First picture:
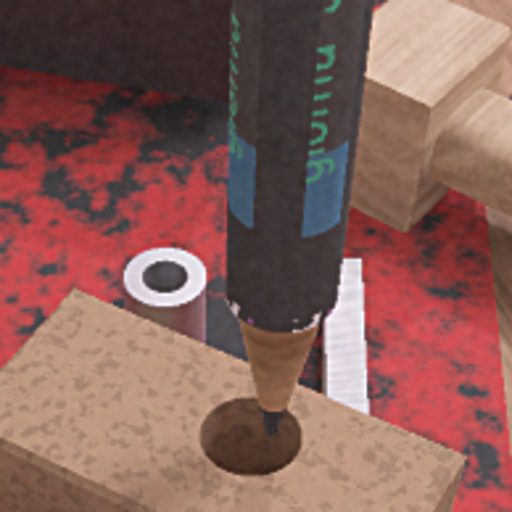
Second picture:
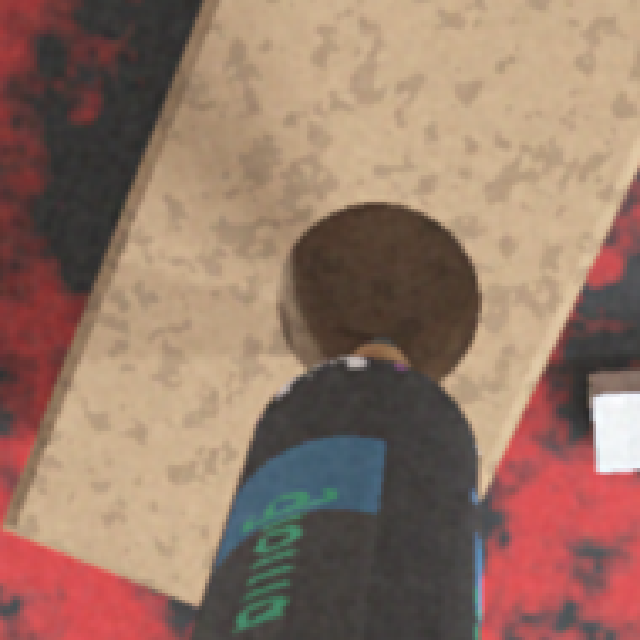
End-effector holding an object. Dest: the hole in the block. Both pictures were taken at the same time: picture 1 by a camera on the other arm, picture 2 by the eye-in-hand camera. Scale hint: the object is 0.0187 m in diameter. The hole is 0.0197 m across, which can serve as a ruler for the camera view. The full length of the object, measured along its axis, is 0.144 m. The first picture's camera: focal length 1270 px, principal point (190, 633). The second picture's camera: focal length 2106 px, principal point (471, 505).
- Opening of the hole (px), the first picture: (250, 436)
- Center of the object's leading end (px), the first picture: (271, 432)
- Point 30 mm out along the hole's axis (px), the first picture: (257, 319)
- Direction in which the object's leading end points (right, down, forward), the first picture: [0.01, 0.53, 0.85]
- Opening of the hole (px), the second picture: (378, 303)
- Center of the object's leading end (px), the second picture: (381, 345)
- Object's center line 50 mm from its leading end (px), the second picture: (354, 537)
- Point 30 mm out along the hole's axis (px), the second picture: (363, 399)
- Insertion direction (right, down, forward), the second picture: [0.00, -0.35, 0.94]
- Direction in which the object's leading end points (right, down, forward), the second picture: [0.00, -0.35, 0.94]
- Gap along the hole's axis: 0.0013 m
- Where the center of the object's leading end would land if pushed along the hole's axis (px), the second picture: (382, 341)
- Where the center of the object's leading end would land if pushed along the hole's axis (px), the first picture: (271, 436)

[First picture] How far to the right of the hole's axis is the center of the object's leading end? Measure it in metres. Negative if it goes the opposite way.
0.0038

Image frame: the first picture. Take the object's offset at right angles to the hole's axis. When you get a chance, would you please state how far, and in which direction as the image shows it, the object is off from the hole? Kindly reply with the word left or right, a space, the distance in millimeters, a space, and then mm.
right 3.8 mm
